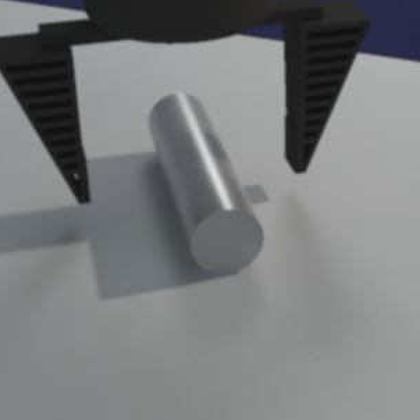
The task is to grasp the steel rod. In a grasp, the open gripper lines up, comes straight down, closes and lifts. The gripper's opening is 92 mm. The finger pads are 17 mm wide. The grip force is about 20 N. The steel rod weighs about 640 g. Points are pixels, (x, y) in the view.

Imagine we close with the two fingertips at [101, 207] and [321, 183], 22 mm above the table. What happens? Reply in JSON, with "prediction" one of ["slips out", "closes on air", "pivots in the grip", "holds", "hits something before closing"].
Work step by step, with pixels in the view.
Way in: clear.
The fingers overlap it by 7 mm from their tips.
They meet a corner or a slope.
That's too steep for friction to hold.
Answer: {"prediction": "slips out"}
